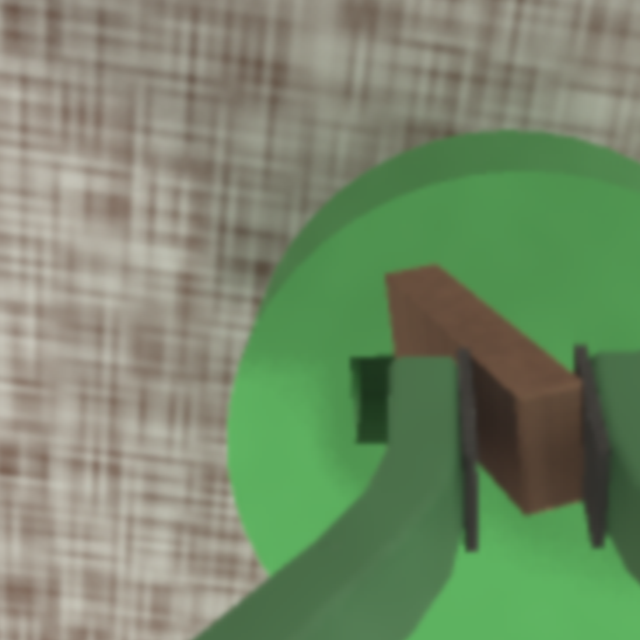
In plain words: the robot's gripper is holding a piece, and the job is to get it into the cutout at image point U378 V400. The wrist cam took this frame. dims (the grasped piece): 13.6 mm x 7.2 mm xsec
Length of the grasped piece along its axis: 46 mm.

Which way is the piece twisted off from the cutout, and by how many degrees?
Counterclockwise, 4°

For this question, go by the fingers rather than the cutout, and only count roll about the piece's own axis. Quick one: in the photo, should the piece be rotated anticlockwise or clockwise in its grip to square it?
It should be rotated clockwise in its grip.

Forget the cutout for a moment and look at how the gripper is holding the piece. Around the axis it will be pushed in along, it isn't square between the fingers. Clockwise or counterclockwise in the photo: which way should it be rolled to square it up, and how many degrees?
clockwise, 4 degrees

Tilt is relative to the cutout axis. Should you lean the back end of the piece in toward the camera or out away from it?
away

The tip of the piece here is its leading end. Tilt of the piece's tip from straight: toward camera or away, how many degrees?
Away, 3°

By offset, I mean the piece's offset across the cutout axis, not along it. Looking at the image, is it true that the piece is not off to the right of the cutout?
No

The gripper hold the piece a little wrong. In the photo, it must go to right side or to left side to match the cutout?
Left side

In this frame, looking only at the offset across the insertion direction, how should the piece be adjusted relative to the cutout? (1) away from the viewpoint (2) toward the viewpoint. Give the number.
1

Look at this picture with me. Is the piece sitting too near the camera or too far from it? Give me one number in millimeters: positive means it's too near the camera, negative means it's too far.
+17.2 mm

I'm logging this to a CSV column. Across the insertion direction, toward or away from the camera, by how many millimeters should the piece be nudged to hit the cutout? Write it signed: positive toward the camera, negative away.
-17.2

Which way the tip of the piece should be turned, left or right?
It should be turned to the right.

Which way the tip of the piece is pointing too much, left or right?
It points too much to the left.
